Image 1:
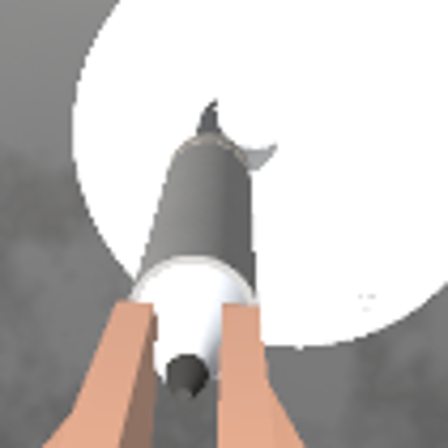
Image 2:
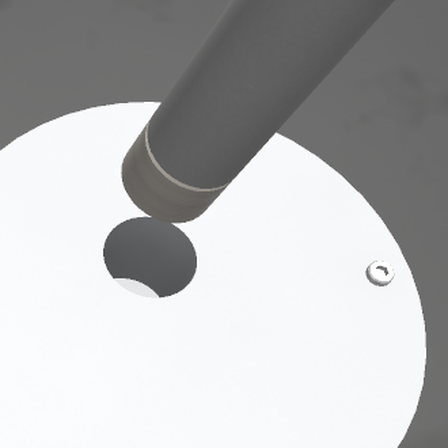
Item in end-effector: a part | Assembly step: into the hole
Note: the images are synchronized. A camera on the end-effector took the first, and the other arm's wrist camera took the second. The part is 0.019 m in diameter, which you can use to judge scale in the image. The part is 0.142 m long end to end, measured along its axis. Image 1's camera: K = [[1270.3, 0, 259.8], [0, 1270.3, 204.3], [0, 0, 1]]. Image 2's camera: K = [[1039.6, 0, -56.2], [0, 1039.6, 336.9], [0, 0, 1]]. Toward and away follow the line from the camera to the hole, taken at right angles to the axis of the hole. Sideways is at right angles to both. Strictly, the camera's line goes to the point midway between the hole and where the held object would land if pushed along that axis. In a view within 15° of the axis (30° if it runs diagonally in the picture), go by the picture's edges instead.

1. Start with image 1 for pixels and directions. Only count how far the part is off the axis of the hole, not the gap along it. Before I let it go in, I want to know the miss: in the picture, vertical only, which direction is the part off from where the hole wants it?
Down

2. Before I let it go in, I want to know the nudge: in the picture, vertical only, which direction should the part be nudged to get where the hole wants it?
Up

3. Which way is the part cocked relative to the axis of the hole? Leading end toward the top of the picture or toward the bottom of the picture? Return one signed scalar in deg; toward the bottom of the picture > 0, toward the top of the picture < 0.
4

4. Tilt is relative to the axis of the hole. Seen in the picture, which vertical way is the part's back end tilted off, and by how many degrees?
Up, 4°

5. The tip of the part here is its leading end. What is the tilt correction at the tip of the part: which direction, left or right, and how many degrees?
Right, 9°

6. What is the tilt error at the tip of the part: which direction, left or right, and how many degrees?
Left, 9°

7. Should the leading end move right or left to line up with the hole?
Right

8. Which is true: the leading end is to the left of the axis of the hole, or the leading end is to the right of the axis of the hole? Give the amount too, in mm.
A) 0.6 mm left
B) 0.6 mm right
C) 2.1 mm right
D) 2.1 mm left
D
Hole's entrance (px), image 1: (237, 134)
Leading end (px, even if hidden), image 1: (209, 173)
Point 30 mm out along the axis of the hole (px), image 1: (216, 164)
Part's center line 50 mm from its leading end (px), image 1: (203, 222)
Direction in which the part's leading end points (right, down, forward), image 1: [-0.02, -0.21, 0.98]
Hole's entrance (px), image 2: (150, 256)
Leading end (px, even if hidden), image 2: (165, 182)
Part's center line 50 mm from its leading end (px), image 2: (296, 16)
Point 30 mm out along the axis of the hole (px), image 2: (184, 176)
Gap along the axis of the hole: 28.0 mm
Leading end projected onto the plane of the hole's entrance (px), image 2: (135, 256)
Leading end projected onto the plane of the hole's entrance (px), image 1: (229, 144)
